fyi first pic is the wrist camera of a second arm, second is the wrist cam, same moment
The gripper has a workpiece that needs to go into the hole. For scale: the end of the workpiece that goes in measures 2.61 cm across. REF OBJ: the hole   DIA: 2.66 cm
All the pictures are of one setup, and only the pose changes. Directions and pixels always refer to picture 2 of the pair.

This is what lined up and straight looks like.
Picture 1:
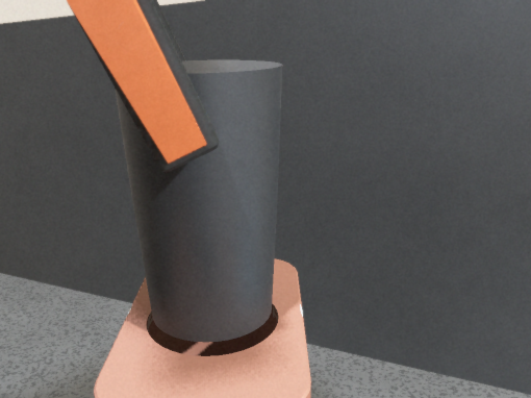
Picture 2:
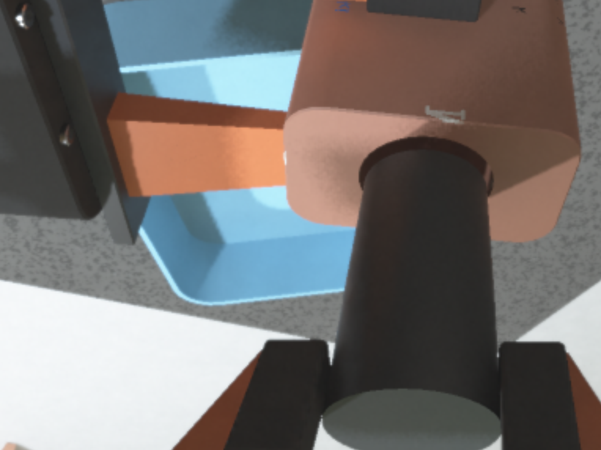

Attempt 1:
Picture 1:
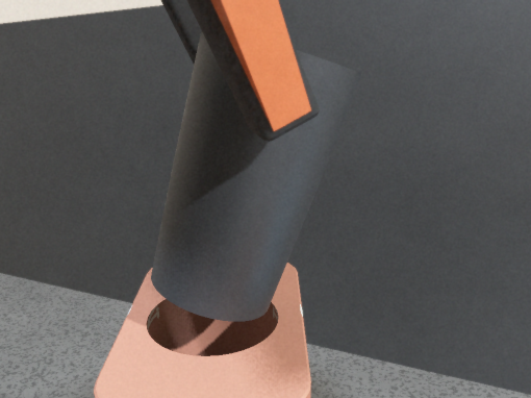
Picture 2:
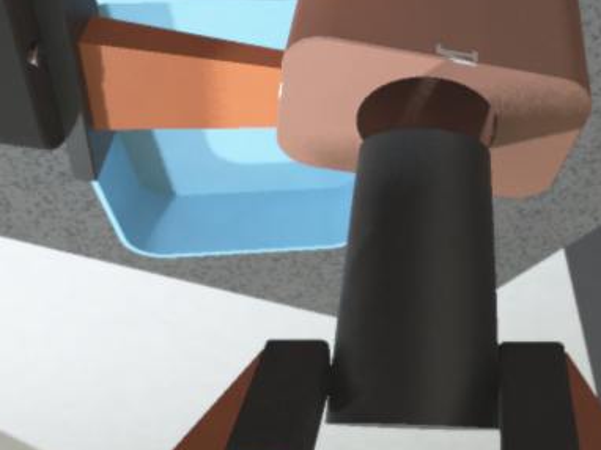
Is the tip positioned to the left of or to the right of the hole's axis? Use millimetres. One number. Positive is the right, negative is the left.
-0.1

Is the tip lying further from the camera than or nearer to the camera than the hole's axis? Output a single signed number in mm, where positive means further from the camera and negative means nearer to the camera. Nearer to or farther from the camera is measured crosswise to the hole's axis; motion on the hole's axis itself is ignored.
0.0

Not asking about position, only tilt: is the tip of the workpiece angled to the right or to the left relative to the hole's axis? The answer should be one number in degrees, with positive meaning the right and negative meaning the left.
-1

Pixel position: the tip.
[424, 153]

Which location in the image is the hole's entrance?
[426, 126]

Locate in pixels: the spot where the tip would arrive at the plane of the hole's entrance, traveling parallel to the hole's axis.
[426, 126]

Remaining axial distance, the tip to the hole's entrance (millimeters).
6.6 mm

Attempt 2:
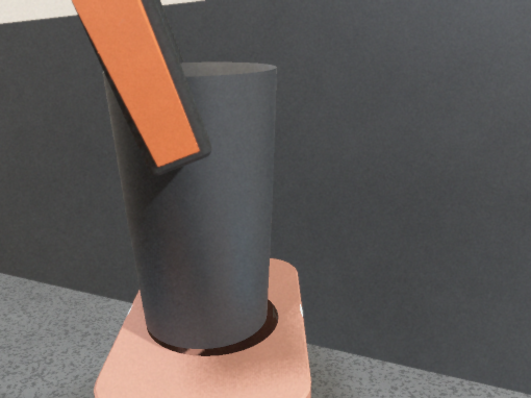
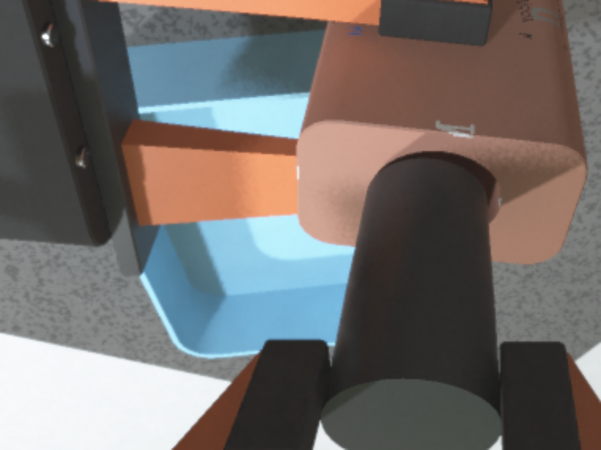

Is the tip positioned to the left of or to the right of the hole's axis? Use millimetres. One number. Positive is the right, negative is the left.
-1.7

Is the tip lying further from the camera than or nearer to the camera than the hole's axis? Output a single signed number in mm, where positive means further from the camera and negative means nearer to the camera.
-1.1

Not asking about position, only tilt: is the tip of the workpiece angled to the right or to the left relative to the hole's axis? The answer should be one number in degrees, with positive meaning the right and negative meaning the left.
0

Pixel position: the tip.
[426, 201]

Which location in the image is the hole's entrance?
[435, 198]

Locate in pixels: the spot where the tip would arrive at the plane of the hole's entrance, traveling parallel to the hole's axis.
[426, 194]

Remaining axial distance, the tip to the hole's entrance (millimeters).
1.9 mm

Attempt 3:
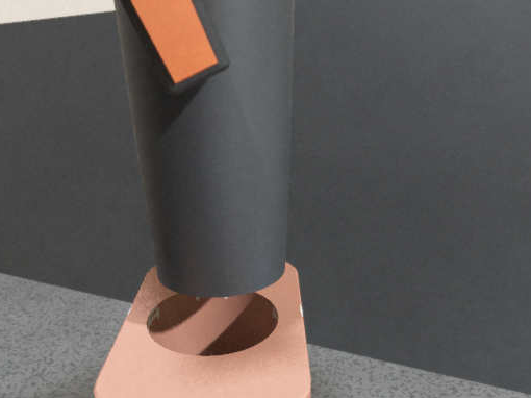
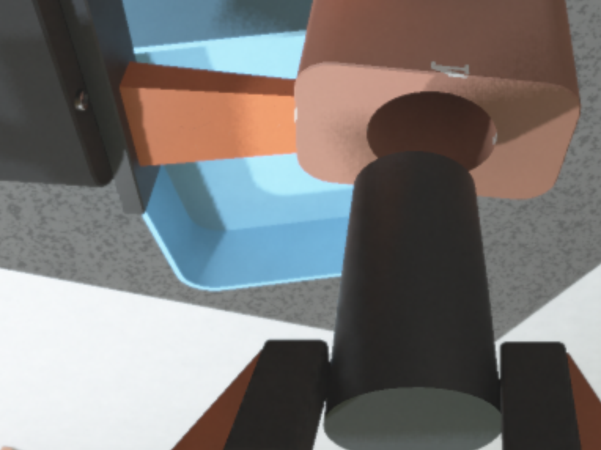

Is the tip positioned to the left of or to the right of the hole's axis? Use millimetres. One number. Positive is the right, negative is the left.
-2.9

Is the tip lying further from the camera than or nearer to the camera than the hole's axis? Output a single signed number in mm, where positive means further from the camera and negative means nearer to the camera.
+2.3

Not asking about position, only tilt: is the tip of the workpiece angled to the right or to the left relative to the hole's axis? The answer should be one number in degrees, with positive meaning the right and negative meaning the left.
-2

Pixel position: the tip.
[414, 191]

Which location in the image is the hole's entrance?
[431, 137]

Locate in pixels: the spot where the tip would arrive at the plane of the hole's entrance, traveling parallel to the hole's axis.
[417, 144]

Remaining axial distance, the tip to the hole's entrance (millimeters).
12.2 mm

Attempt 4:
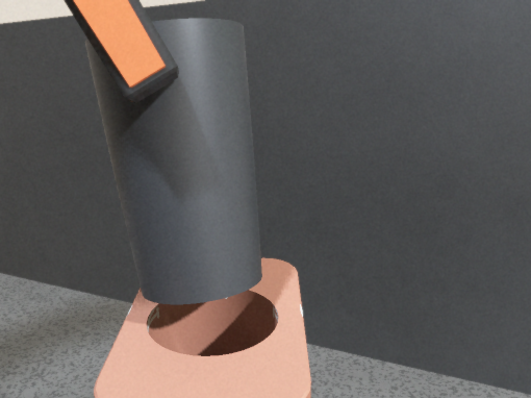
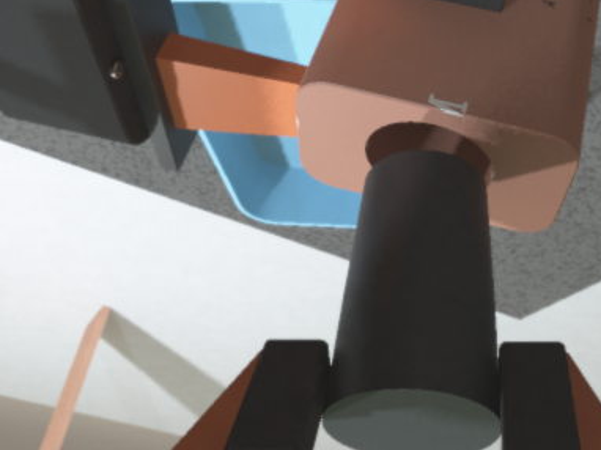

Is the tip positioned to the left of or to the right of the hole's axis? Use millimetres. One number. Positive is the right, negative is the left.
+0.8

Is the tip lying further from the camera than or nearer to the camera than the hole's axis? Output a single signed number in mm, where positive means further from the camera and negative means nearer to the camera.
-1.8

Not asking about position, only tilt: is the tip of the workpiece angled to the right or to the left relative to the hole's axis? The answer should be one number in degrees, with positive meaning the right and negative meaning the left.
-9

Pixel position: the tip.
[425, 189]

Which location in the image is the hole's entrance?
[428, 163]

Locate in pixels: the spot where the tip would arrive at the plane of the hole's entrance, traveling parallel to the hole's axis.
[433, 159]

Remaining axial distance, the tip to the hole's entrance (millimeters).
7.3 mm

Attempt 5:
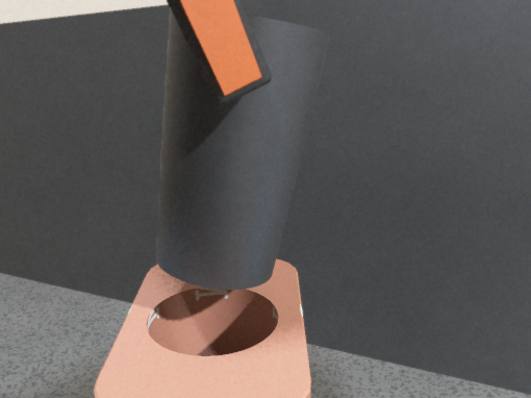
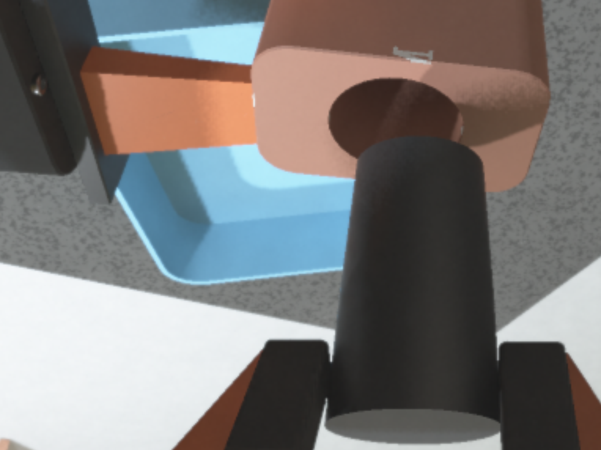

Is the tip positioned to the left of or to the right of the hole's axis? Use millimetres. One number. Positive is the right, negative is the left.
+5.3

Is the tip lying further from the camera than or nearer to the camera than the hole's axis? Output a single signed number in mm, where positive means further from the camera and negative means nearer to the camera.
+0.6

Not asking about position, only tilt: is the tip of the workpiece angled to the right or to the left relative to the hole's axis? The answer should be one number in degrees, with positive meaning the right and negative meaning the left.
-2

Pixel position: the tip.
[420, 168]

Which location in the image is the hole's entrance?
[395, 126]

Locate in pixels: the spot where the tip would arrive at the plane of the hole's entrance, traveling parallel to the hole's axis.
[422, 130]

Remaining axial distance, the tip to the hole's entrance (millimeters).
9.6 mm
